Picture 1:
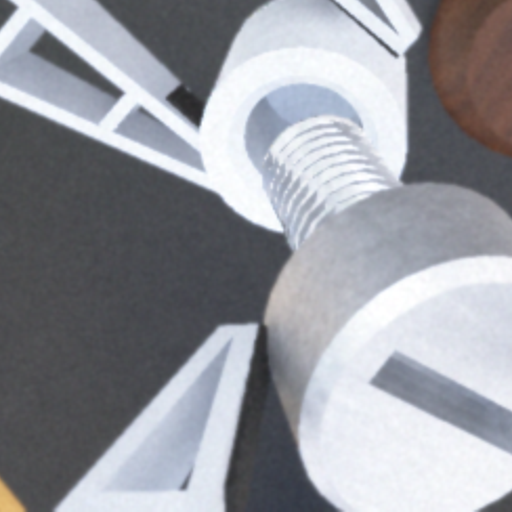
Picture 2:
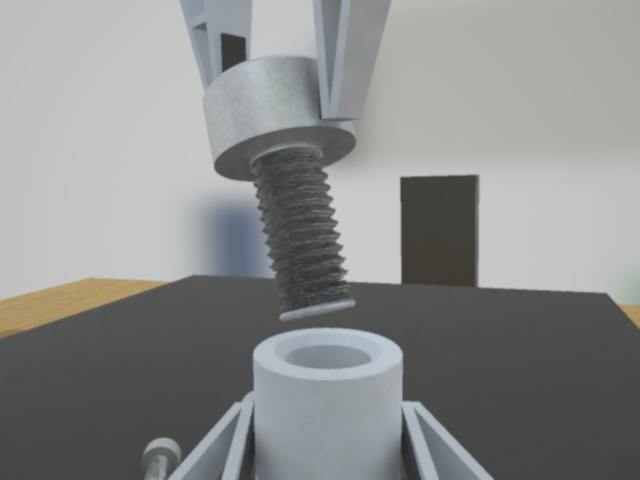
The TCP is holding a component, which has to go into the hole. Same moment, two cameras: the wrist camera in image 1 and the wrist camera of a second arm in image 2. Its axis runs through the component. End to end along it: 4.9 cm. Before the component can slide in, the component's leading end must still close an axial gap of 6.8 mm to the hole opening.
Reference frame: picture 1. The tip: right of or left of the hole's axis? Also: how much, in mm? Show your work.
Tip at (317, 165), hole at (303, 145)
Gap along the axis ≈ 6.8 mm
Pushed straight in, it lands at (320, 142)
Its miss has a component of 16.9 px right
Scale that way ≈ 7.09 px/mm
Offset = 16.9 / 7.09 = 2.4 mm
Final answer: right, 2.4 mm
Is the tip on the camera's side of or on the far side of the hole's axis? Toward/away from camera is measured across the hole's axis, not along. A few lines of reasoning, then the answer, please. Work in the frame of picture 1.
Picture 1: tip at (317, 165), hole at (303, 145)
Picture 2: tip at (318, 313), hole at (327, 349)
Let g be the gap along the axis, d the offset away from picture 1's camera, and s the offset to the right in picture 1
s ≈ 2.4 mm
In picture 1 it looks 2.3 mm out along the axis: 0.45 g + 0.89 d - 0.02 s = 2.3
In picture 2 it looks 6.9 mm out along the axis: 0.95 g + 0.17 d + 0.28 s = 6.9
Solving: g = 6.7 mm, d = -0.7 mm
Final answer: camera's side
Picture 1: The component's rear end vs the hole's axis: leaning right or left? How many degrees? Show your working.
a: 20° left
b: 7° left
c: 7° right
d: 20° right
Tip at (317, 165)
30 mm back along its center line: (391, 291)
If it were straight, that would be at (296, 293)
The difference has a component of 94.2 px right
At about 9.14 px/mm, that's 94.2 / 9.14 = 10.3 mm
Its rear end leans asin(10.3 / 30) = 20° that way, so its tip points left
Final answer: d
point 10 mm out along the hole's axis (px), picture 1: (296, 178)
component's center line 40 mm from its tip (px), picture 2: (280, 128)
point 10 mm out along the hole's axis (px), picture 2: (327, 299)
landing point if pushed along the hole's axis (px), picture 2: (318, 346)
